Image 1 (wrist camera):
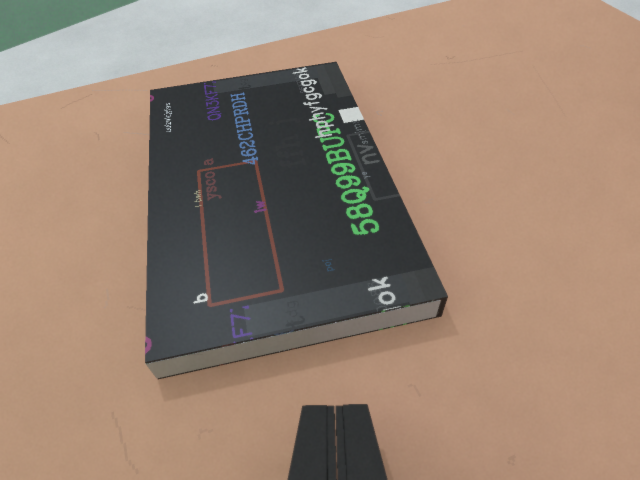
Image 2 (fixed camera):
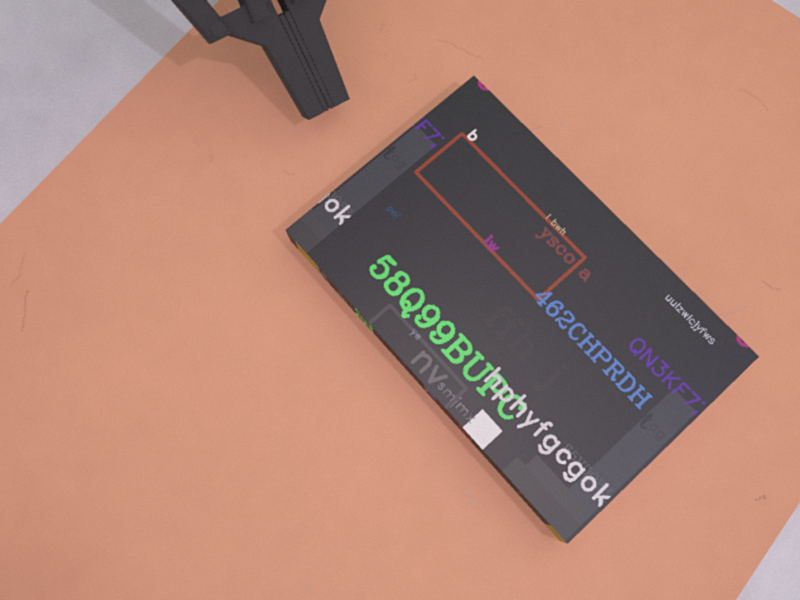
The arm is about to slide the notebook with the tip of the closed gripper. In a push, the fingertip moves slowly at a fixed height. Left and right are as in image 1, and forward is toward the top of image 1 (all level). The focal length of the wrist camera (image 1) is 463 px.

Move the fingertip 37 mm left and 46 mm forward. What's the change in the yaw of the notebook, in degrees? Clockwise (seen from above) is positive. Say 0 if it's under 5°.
14
